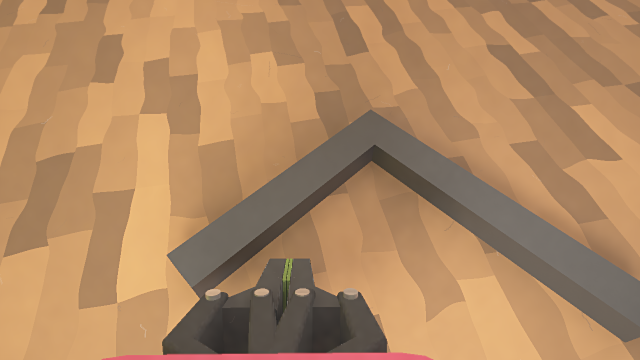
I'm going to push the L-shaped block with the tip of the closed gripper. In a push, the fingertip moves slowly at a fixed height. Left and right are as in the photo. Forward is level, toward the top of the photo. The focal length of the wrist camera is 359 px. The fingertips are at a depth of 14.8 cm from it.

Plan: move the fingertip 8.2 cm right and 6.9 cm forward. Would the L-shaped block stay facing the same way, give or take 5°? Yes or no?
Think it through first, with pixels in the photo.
The push goes from [290, 282] to [451, 158].
In the photo, it goes mostly right.
The center of mass is at [394, 203].
The push's line passes through the center of mass.
Pushing right, through the center of mass, slides it with almost no turn.
Answer: Yes

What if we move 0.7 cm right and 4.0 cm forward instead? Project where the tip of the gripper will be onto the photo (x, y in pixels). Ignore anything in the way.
[308, 203]

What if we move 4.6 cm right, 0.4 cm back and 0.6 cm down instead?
[399, 298]
